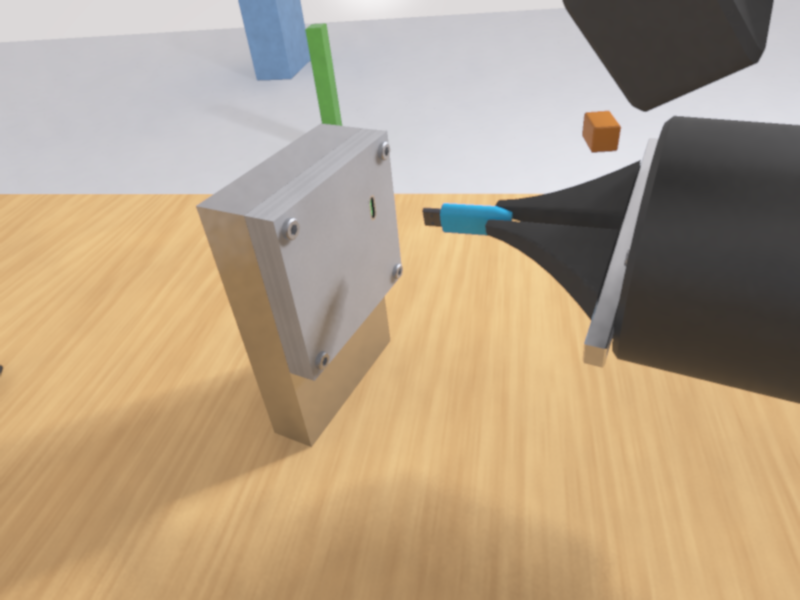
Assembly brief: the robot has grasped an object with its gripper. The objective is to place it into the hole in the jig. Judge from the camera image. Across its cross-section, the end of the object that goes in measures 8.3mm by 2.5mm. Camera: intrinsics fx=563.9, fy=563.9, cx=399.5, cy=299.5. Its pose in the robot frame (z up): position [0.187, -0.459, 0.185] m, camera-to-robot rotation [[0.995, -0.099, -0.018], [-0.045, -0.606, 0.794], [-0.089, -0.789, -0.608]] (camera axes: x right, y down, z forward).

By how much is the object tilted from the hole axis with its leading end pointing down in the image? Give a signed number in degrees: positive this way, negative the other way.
6
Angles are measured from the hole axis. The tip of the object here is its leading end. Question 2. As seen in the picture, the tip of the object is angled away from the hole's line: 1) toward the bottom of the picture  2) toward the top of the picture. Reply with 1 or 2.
1
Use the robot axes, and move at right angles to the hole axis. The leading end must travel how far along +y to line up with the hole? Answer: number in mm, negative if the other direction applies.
0.1
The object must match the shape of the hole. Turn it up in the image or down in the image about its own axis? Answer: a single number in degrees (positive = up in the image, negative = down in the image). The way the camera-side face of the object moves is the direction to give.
14
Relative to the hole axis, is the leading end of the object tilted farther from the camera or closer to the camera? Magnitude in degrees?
Closer, 9°
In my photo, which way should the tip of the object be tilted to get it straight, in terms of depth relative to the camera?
Away from the camera
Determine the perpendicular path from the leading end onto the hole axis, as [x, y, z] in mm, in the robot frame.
[0.0, 0.1, 0.0]
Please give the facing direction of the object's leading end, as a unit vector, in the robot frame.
[-0.94, 0.33, 0.00]
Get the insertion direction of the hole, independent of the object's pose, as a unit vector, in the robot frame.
[-0.87, 0.49, 0.00]
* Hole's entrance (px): [372, 207]
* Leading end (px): [423, 216]
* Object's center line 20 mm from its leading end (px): [479, 220]
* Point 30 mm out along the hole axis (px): [446, 220]
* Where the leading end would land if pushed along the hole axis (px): [372, 207]
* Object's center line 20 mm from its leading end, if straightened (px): [476, 225]
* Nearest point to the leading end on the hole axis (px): [424, 216]
